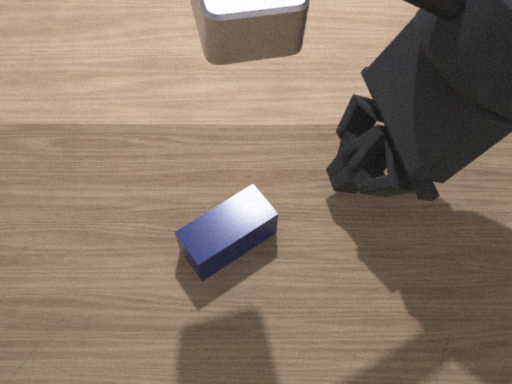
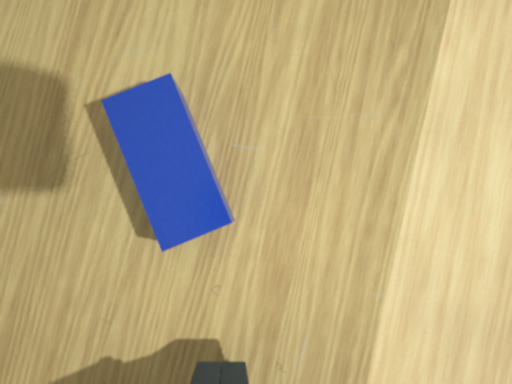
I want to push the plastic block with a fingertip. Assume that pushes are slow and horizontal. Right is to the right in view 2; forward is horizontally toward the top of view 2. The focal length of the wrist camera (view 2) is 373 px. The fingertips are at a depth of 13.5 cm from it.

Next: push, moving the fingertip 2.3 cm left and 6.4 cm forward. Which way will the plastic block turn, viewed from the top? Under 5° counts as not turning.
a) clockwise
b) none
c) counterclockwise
a

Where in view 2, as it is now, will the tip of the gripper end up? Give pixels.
(159, 201)

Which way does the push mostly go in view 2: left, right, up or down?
up

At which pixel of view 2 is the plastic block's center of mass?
(173, 165)

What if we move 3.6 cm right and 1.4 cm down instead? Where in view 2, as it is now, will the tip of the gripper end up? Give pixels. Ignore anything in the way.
(314, 362)
